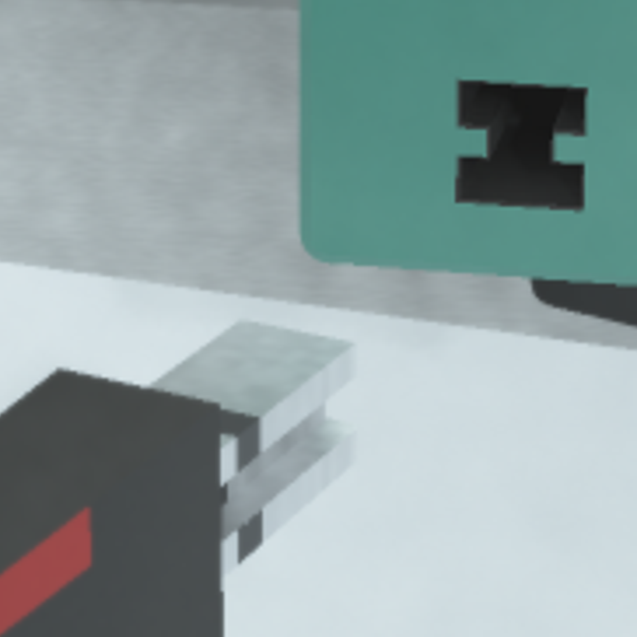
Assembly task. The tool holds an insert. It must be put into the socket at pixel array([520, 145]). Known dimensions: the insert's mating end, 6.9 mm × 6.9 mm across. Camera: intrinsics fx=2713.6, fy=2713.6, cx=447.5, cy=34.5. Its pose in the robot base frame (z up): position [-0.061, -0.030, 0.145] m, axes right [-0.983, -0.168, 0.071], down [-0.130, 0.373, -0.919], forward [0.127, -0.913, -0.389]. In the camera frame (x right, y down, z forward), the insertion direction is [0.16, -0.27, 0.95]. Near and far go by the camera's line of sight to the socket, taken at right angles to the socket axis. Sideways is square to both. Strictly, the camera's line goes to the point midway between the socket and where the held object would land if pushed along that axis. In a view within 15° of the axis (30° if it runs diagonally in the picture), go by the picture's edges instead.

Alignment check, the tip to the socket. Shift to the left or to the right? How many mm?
right, 5 mm
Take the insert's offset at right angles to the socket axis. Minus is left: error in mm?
-5 mm
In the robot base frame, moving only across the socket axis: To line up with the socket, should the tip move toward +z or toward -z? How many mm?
+z, 5 mm
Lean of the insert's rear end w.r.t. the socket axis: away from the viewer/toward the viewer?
away
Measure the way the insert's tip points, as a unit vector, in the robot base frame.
[-0.28, -0.96, -0.06]
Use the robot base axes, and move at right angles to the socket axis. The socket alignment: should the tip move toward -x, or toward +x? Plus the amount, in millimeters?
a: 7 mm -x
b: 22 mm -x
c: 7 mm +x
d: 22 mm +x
a
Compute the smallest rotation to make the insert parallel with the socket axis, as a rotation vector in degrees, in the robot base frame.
[3, -2, 16]
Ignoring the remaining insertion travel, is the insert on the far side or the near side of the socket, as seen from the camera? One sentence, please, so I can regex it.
It is on the far side.
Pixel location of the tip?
(301, 388)
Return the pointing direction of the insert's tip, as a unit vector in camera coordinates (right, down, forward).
[0.43, -0.27, 0.86]
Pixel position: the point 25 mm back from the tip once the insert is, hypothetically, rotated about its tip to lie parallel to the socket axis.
(183, 609)
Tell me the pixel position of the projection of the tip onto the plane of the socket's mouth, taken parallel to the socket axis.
(397, 208)
